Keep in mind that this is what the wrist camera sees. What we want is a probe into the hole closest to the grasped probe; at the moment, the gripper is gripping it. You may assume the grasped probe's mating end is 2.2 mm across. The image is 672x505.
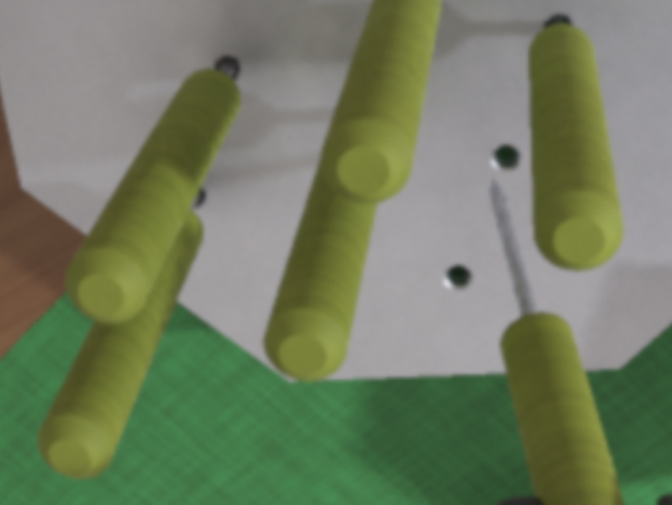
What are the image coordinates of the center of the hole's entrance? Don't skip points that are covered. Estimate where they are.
x=505, y=157
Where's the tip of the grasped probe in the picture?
x=492, y=179
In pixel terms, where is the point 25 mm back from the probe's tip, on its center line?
x=521, y=285
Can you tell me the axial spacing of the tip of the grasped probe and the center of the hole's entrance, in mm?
12.9
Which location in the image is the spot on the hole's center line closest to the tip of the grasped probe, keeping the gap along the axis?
x=505, y=193
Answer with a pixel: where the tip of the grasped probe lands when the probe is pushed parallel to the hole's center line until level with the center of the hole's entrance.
x=494, y=145
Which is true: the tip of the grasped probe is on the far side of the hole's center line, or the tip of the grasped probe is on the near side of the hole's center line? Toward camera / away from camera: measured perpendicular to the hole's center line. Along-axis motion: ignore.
Near side
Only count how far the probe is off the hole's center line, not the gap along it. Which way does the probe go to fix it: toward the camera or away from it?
Away from the camera, 2.1 mm.
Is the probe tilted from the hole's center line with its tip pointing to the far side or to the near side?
Near side
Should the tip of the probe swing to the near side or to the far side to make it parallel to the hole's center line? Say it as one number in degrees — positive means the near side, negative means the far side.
-9.1
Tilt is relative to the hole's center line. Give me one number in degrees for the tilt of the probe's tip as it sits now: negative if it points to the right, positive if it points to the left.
+9.5°
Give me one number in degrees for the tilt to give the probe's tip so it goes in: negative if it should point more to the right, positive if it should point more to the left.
-9.5°
